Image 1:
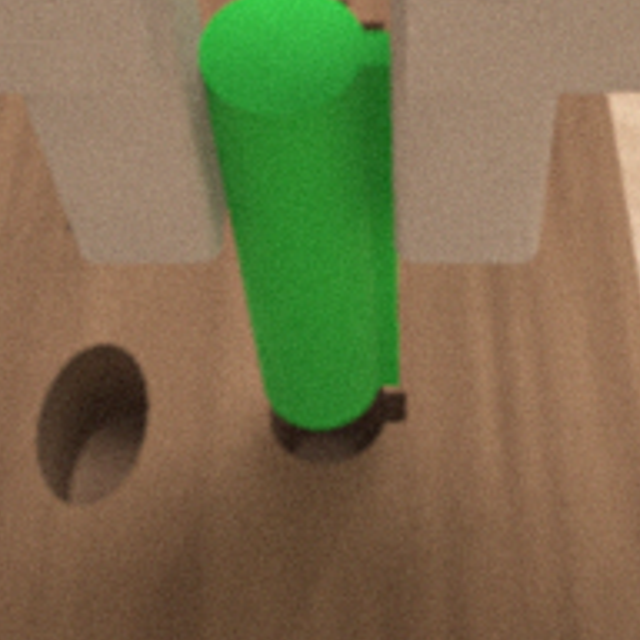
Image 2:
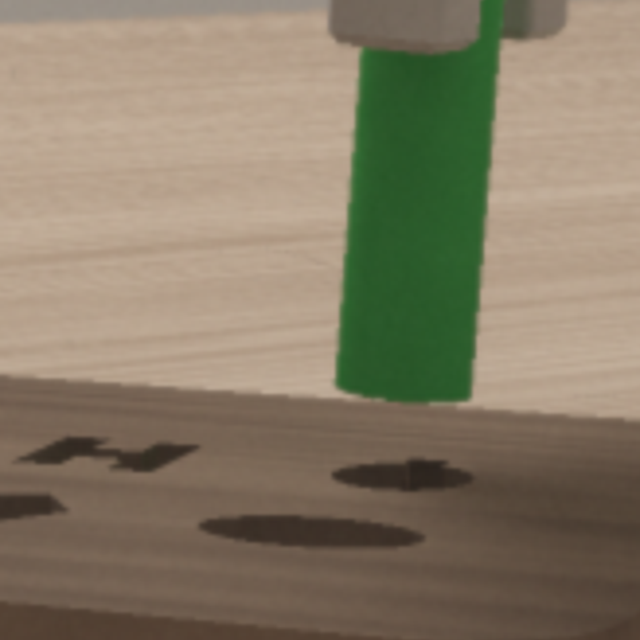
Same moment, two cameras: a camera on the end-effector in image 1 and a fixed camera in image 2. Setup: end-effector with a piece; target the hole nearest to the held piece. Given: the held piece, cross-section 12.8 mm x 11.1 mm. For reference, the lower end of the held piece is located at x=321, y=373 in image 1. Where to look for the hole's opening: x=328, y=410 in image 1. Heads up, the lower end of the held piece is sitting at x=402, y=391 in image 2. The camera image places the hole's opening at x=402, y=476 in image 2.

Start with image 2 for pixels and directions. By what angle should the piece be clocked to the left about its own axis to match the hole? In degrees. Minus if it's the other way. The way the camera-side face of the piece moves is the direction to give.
-2

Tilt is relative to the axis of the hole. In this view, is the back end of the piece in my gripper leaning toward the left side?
No

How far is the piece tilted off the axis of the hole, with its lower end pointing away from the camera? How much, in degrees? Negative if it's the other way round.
-1

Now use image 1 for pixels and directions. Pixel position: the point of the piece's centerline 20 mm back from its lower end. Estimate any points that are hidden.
x=307, y=259

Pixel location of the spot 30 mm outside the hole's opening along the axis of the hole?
x=298, y=224

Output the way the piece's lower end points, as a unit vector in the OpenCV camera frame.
[0.00, 0.60, 0.80]

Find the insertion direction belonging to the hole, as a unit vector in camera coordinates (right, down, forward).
[0.03, 0.65, 0.76]

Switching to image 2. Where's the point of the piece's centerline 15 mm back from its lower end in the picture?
x=417, y=205

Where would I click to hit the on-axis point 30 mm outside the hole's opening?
x=406, y=104

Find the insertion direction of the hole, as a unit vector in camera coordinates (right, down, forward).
[0.00, 0.99, 0.11]

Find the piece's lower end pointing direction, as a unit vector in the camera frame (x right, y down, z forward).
[-0.07, 0.99, 0.11]

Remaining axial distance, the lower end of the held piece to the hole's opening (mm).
6.9 mm

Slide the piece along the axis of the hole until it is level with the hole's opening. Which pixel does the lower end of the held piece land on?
x=402, y=476

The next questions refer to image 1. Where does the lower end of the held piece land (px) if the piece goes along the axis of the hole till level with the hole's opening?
x=327, y=410

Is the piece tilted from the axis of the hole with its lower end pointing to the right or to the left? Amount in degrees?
1 deg left

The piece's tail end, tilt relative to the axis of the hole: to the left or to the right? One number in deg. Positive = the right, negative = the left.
1
